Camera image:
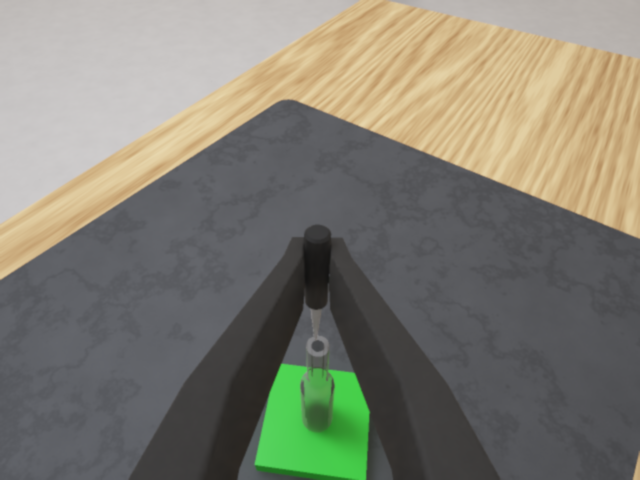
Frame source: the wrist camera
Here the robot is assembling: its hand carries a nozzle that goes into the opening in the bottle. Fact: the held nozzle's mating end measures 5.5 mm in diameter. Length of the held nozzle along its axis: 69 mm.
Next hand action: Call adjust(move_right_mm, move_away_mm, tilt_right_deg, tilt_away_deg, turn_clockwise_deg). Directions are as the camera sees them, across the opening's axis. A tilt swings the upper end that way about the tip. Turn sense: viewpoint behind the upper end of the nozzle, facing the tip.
adjust(1.1, -1.9, -1, -2, 0)
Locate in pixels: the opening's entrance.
[317, 346]
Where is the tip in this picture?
[315, 339]
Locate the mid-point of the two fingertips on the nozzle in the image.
[317, 263]
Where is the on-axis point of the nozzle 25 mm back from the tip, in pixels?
[316, 307]
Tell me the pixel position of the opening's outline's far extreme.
[317, 340]
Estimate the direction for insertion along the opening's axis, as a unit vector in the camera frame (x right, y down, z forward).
[-0.01, 0.68, 0.73]
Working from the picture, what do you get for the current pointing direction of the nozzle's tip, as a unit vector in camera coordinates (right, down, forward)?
[-0.02, 0.70, 0.71]
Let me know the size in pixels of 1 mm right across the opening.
2.2
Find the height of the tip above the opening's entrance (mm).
2 mm
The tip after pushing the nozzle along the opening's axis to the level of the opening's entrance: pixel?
[315, 342]
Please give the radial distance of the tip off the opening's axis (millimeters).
2 mm
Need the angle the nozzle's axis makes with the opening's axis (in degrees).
2°
